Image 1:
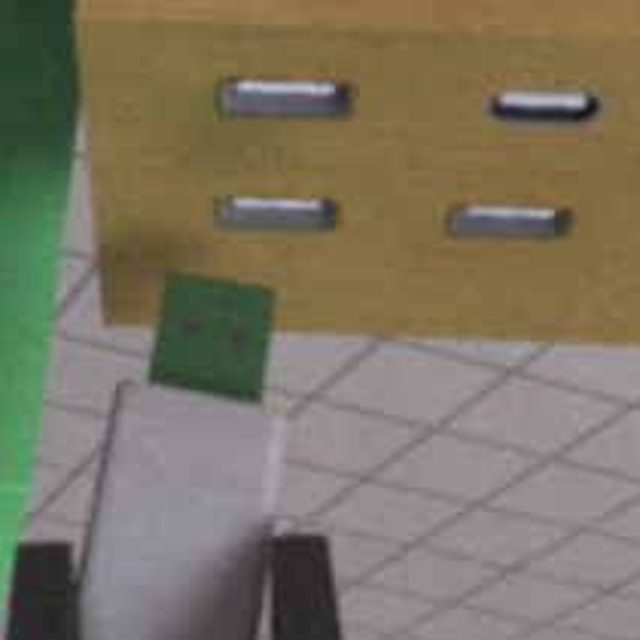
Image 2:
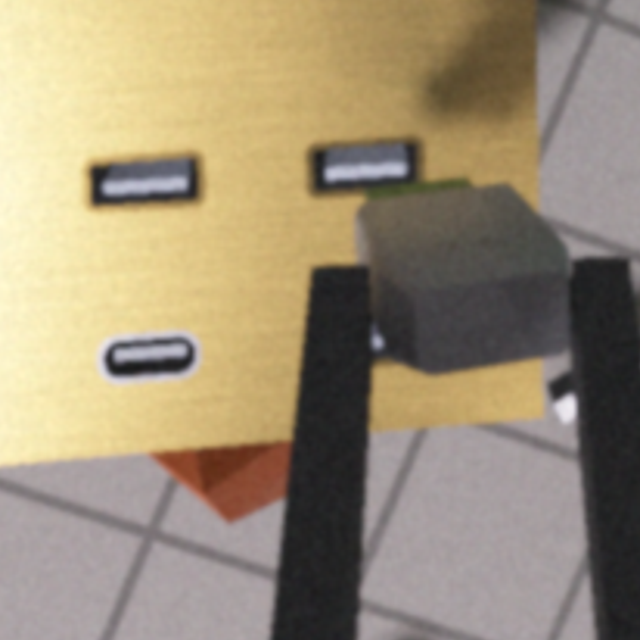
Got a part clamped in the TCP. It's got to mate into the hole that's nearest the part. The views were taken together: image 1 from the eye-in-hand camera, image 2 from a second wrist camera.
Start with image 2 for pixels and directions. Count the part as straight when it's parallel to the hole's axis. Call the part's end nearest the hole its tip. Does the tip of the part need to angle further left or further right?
Further right
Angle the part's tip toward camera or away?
toward
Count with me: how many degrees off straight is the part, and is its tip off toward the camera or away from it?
14 degrees, away from the camera.
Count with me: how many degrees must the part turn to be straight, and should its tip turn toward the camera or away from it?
14 degrees, toward the camera.
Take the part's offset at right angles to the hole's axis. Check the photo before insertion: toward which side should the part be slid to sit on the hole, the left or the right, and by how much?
The left, 6.0 mm
